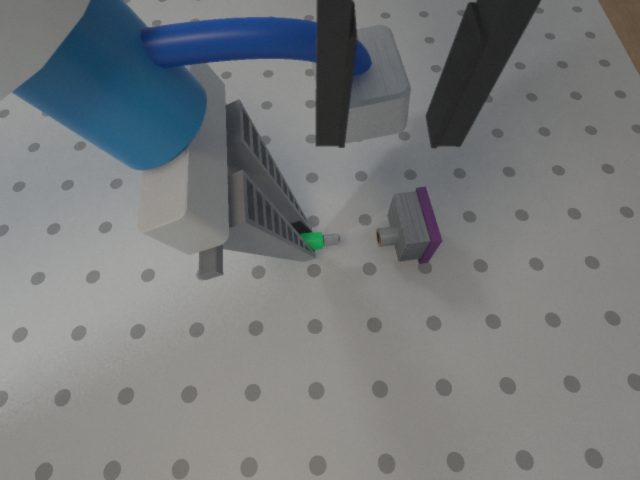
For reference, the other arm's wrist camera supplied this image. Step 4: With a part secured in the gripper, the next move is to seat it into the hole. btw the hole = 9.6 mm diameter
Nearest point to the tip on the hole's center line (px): (339, 242)
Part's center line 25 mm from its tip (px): (308, 241)
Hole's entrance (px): (378, 237)
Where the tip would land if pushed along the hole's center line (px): (377, 233)
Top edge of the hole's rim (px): (377, 231)
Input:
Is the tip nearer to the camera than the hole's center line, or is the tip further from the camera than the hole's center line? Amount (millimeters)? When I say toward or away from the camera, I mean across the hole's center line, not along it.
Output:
Can't tell exactly from this view: somewhere between 10.0 mm nearer and 7.0 mm further. A closer look or another angle would help.
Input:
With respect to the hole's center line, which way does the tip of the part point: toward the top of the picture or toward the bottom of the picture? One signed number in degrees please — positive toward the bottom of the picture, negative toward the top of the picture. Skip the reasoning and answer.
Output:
+2
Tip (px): (339, 238)
